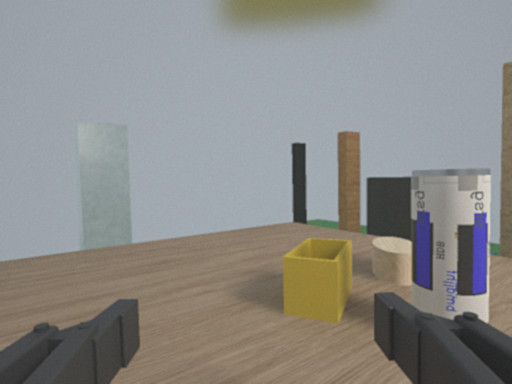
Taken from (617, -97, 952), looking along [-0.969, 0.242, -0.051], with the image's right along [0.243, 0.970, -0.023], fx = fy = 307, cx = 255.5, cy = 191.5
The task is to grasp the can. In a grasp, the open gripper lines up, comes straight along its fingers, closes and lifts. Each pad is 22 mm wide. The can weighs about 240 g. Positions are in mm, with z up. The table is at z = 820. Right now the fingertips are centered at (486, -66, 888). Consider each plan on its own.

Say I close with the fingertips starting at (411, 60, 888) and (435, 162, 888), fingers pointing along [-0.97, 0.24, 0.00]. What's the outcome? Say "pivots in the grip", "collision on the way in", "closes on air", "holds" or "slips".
holds

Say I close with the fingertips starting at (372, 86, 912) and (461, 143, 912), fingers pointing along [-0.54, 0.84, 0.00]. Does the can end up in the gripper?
Yes.

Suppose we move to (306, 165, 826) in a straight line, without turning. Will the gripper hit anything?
Yes

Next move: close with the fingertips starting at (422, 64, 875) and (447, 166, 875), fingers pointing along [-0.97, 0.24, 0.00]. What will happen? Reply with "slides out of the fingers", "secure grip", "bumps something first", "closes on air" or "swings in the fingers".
slides out of the fingers

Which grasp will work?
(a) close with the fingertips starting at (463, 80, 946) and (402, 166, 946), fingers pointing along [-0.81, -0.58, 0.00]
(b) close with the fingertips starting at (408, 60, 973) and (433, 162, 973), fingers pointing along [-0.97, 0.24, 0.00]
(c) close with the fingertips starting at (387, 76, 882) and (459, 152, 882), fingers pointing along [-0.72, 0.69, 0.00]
(c)

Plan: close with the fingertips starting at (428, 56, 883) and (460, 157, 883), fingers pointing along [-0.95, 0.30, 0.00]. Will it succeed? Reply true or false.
false

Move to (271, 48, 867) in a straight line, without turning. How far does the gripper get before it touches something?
About 202 mm

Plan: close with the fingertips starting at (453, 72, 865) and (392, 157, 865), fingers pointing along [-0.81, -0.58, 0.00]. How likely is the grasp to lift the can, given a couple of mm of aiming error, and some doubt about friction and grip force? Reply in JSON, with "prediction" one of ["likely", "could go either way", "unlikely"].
{"prediction": "likely"}
